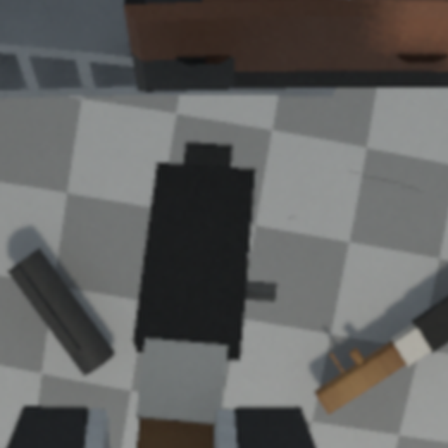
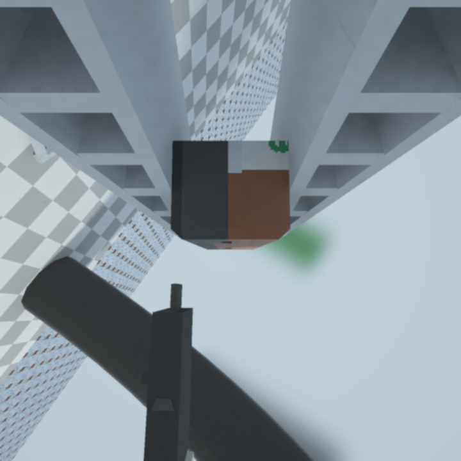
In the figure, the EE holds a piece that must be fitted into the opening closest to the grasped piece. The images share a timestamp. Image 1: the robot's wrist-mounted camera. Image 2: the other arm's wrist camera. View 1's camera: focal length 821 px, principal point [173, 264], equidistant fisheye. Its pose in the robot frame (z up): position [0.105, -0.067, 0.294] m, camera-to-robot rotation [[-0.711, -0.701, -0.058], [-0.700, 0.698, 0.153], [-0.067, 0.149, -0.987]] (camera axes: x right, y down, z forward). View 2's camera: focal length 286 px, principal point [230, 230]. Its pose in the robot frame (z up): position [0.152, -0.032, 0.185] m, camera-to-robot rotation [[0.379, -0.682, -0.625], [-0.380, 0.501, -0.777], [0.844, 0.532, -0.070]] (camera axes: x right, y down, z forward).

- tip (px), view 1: [209, 145]
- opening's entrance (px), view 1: [202, 60]
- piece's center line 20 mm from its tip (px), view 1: [195, 275]
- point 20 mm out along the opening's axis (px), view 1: [205, 187]
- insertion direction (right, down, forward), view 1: [0.00, -0.91, 0.41]
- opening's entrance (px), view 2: [226, 242]
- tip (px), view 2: [176, 283]
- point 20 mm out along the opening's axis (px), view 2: [226, 350]
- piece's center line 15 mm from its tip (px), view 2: [172, 368]
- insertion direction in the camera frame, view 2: [0.00, -1.00, 0.10]
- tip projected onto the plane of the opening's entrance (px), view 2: [177, 242]
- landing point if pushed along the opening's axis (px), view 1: [208, 100]

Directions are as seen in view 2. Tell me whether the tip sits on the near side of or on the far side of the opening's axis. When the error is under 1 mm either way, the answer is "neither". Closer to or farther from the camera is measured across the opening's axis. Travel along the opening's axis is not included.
far side

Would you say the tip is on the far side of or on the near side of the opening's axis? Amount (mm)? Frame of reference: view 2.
far side, 1.5 mm

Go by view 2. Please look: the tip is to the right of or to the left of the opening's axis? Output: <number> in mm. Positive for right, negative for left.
-9.4

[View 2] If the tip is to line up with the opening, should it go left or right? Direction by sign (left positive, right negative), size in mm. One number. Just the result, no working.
-9.4

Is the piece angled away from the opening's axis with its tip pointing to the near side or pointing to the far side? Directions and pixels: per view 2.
far side

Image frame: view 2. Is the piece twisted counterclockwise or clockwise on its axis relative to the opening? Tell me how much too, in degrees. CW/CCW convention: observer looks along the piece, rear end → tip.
0 degrees
